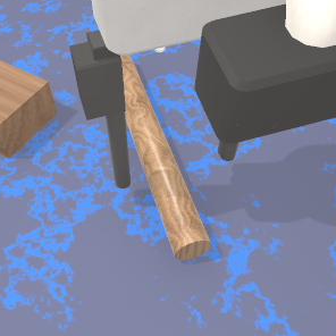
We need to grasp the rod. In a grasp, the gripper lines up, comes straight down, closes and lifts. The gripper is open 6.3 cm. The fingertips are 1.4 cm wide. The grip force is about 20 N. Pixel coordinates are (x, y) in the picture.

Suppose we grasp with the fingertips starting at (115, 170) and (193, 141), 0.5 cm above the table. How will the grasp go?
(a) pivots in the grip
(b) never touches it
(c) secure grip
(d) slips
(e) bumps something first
c
